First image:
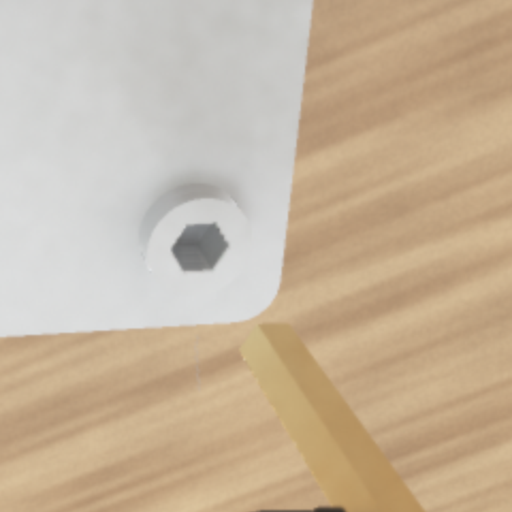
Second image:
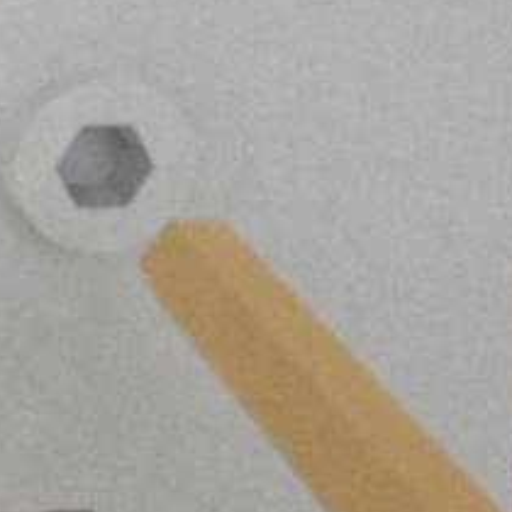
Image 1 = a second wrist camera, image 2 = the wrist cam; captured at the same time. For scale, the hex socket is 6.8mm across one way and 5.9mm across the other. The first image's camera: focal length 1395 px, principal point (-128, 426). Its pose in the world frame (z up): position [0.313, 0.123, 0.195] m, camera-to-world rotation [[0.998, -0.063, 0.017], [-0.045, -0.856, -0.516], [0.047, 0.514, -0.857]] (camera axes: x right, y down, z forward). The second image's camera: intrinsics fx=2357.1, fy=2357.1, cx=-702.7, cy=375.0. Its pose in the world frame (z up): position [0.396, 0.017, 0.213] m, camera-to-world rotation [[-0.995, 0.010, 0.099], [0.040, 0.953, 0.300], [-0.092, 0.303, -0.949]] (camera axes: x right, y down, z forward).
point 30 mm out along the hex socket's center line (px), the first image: (275, 371)
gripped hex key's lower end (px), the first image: (269, 347)
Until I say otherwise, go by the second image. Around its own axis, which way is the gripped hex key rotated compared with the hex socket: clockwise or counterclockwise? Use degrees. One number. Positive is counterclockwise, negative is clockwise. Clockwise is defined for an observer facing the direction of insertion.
-0.8
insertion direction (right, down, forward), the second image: [0.09, -0.30, 0.95]
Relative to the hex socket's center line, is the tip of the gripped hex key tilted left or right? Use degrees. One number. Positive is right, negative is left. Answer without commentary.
-3.9
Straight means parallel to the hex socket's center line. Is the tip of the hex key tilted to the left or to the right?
The tip is tilted to the left.
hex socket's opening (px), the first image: (200, 248)
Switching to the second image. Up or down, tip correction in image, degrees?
Down 6.6°
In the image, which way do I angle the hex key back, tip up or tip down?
Tip down
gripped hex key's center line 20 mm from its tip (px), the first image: (323, 429)
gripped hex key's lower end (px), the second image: (188, 259)
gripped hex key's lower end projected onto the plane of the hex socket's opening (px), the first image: (207, 247)
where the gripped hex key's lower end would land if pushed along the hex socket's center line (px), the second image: (92, 167)
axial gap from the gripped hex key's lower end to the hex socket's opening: 25.0 mm
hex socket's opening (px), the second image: (105, 167)
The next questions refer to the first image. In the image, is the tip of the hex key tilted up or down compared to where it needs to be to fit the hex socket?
down
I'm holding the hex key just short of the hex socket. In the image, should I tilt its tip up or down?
Up
